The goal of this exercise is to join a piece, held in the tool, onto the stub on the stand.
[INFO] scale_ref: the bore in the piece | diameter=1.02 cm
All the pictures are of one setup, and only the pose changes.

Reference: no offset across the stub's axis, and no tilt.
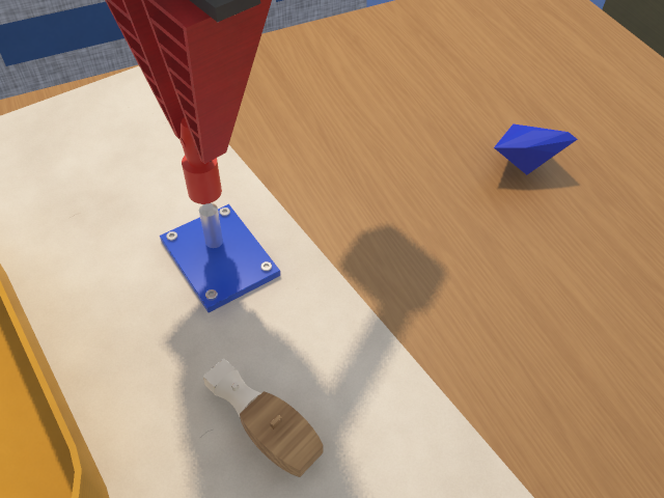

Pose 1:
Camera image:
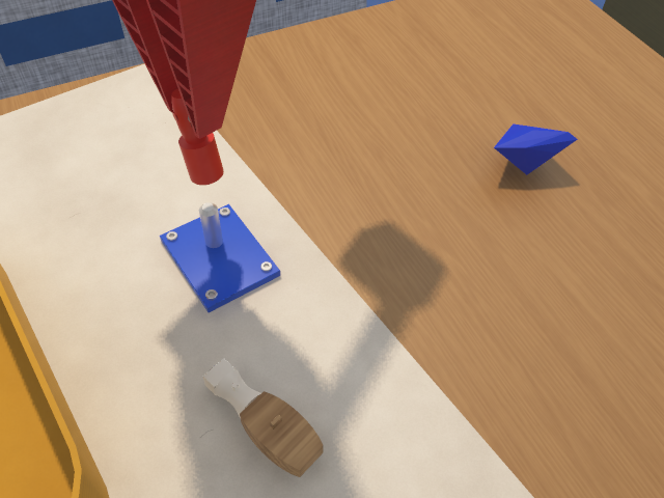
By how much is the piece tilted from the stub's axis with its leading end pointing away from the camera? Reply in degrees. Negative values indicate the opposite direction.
-8
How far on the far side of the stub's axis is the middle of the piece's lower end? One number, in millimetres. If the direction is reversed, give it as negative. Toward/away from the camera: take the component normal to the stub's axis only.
+1
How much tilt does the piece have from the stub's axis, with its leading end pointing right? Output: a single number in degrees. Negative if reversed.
+5

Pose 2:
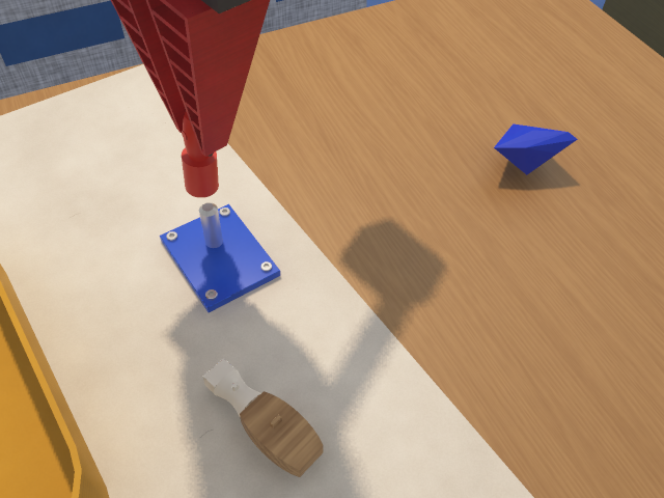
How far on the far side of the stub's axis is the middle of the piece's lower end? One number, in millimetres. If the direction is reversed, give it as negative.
+4
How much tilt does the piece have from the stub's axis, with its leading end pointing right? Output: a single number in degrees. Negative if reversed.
-4

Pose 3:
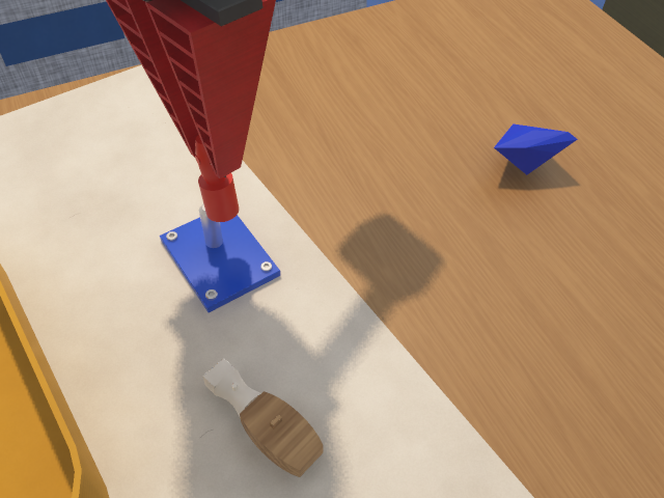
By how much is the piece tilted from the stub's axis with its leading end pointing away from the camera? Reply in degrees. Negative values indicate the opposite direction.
-5
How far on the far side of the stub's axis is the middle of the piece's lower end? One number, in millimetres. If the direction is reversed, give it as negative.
-7
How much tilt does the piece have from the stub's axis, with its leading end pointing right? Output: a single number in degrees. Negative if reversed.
+3

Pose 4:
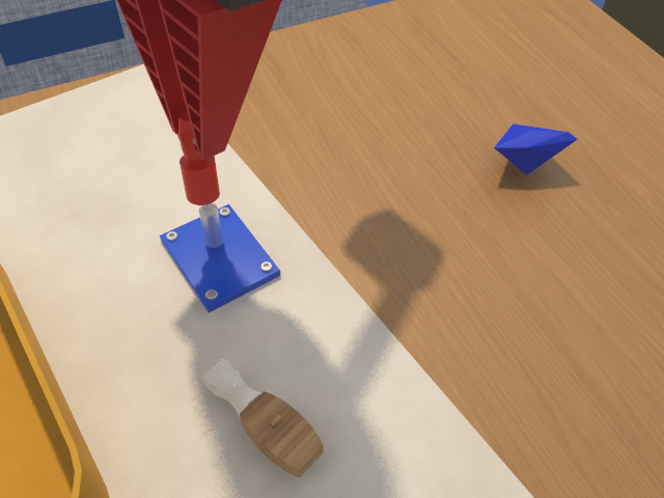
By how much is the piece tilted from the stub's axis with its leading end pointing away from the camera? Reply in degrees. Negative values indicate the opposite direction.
-8
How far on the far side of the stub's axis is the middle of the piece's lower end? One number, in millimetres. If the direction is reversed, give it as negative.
-1

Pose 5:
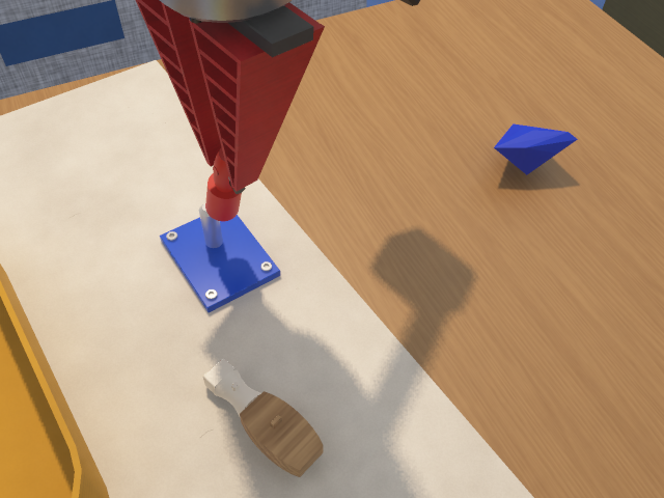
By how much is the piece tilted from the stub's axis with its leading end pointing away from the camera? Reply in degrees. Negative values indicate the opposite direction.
+12
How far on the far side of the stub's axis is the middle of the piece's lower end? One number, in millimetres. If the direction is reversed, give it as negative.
-5
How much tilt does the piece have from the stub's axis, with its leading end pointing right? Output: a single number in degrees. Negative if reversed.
-8

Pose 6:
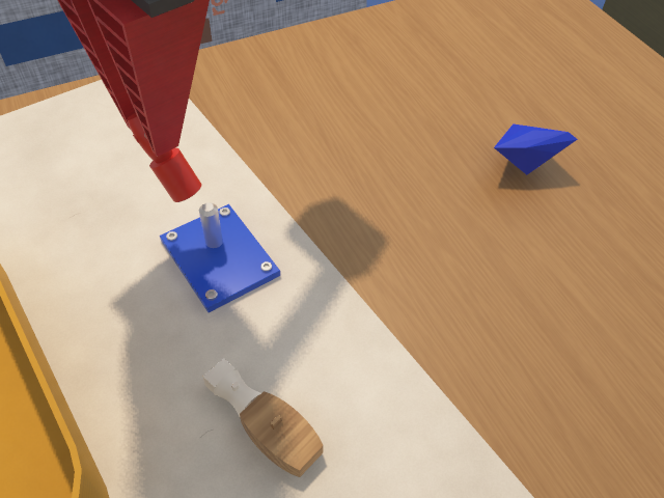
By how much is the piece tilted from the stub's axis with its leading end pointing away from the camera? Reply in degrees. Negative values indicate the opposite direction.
-24
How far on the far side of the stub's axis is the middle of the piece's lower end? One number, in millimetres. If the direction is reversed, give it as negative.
+6
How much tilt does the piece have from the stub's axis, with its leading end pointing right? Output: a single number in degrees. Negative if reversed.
+20

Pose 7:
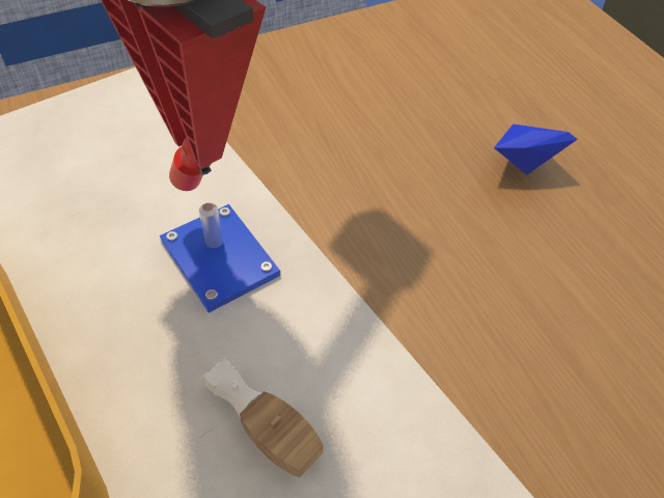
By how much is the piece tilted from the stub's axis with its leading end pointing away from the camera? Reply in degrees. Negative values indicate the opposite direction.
+25
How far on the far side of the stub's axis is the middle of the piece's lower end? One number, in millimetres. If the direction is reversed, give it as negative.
+21
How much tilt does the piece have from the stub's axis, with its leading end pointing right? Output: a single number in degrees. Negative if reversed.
-12
